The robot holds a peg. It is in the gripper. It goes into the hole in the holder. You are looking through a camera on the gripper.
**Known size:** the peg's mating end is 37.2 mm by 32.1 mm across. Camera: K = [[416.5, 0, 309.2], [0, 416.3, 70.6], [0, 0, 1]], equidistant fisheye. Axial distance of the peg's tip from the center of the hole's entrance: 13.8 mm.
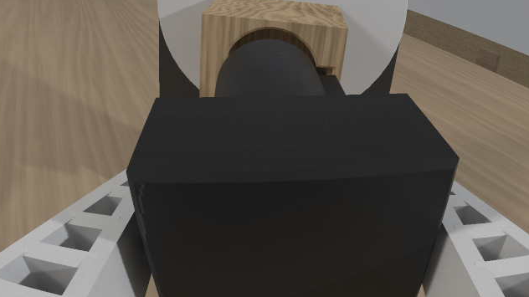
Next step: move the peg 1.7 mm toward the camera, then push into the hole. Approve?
Not yet. That move goes the wrong way. Swing the peg's rear end 7° left, pivoting on its leading end. Twist it 4° clockwise, as seen from its rear end. Move the peg 1.7 mm away from the camera. Then slide it straight in.
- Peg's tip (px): (267, 86)
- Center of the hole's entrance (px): (269, 75)
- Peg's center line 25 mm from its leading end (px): (272, 125)
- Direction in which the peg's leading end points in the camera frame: [-0.14, -0.37, 0.92]
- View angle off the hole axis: 22°
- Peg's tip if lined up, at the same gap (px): (267, 91)
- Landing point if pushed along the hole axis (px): (270, 70)
